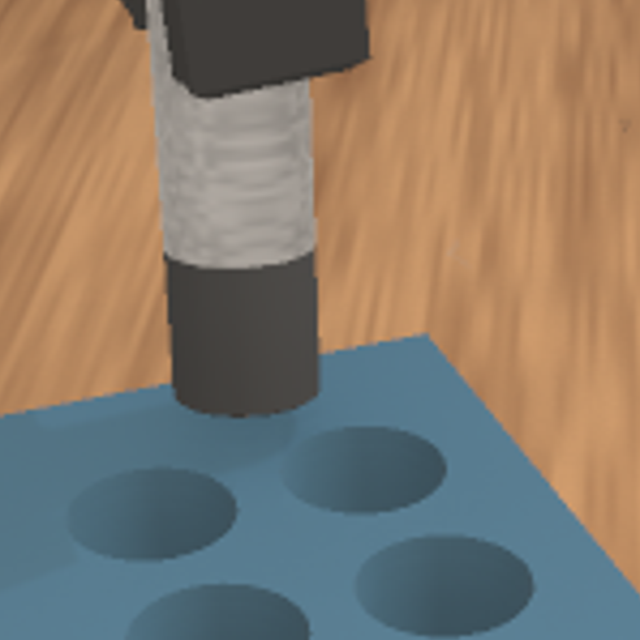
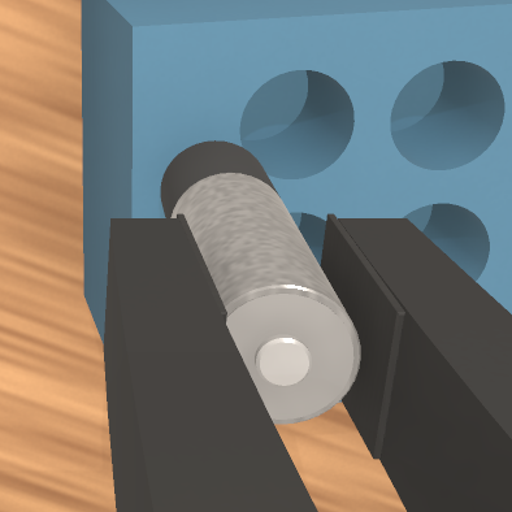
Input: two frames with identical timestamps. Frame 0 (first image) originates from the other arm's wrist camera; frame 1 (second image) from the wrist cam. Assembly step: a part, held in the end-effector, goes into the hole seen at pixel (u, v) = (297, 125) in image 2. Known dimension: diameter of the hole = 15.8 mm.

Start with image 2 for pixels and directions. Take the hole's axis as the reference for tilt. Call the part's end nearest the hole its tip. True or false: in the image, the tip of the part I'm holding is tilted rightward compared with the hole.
True
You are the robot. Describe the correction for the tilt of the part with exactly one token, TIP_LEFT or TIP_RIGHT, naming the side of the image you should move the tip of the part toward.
TIP_LEFT
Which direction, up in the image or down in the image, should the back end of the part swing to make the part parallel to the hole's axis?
Down
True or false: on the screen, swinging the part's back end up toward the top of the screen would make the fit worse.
True
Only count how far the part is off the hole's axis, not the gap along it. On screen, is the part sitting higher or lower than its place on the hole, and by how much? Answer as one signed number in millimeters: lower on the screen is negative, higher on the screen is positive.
-8.1 mm
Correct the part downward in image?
No
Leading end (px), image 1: (247, 393)
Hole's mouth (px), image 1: (363, 468)
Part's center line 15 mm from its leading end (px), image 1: (239, 243)
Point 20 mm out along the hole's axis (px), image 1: (358, 279)
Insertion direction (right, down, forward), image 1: [0.01, 0.80, 0.60]
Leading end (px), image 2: (213, 190)
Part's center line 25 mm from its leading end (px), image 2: (241, 258)
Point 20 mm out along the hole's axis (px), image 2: (356, 176)
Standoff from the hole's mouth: 3.3 mm
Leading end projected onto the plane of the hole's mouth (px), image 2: (206, 181)
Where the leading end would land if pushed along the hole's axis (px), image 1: (249, 422)
